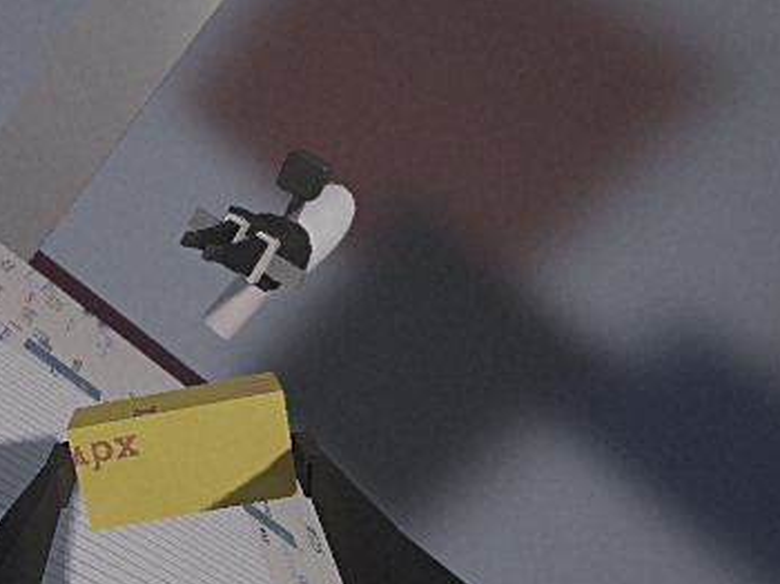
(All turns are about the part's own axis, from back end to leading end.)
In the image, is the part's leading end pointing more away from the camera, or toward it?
away
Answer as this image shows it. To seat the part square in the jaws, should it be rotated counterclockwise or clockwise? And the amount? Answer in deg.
clockwise, 8 degrees
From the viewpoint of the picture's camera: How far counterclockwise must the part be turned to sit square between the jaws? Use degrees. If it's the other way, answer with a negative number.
-8
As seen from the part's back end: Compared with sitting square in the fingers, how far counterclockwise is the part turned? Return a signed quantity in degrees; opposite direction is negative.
8
